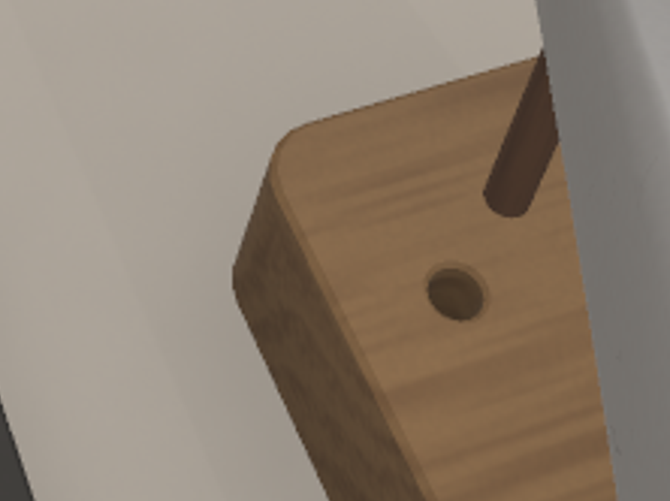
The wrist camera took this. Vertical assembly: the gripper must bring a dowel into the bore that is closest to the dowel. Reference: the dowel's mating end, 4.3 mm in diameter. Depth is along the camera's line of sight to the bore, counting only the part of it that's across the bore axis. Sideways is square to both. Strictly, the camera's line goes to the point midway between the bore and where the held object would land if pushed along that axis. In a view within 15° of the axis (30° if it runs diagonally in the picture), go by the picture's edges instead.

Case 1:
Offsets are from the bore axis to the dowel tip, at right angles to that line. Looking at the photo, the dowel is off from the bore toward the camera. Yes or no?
No
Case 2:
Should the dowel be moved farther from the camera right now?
No
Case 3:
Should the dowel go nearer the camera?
Yes
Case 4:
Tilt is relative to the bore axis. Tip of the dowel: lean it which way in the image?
Left
